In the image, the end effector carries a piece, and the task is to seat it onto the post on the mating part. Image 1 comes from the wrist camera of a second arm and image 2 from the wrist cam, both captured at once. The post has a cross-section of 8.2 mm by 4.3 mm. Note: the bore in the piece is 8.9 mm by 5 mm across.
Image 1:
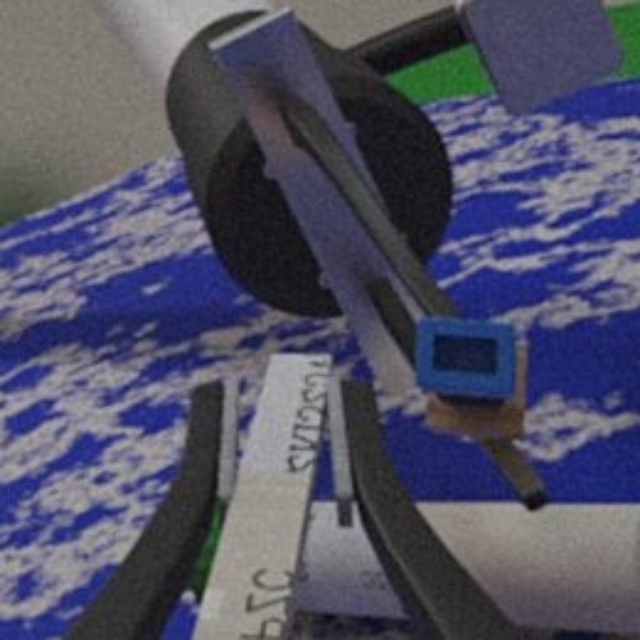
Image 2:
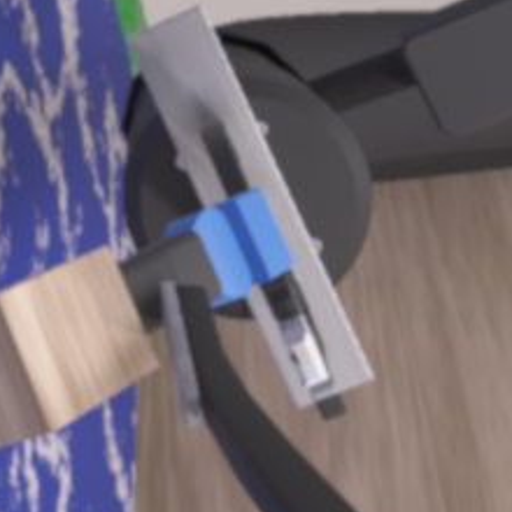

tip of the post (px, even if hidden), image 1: (303, 365)
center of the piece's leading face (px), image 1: (465, 354)
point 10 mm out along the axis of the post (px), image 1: (309, 334)
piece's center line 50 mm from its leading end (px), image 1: (477, 388)
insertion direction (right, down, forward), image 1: [-0.14, 0.24, -0.96]
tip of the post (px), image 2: (305, 361)
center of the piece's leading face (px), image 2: (254, 233)
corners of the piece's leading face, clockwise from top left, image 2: (215, 203), (260, 185), (296, 264), (249, 280)
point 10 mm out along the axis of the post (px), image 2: (311, 377)
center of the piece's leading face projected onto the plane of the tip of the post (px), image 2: (254, 231)
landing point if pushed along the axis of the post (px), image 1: (465, 364)

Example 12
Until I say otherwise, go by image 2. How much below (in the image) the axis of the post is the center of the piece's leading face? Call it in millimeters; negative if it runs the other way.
-20.9

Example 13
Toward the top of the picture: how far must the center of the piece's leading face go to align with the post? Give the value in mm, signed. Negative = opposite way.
-20.9

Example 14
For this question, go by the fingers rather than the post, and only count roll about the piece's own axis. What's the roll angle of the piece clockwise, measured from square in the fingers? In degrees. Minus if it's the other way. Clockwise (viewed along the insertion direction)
-28.5

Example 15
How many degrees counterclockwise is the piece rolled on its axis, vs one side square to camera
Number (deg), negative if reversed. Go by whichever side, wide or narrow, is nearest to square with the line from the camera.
-6.0

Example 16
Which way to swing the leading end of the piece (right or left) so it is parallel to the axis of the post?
left

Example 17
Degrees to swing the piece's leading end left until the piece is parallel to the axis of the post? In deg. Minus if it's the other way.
31.4

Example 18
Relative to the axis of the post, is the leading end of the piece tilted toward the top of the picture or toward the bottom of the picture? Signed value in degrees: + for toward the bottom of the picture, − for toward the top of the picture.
-8.9

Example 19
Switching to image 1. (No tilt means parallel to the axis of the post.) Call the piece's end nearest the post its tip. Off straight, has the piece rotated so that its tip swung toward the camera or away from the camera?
Toward the camera

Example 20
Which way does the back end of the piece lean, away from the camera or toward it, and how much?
Away from the camera, 32.4 degrees.
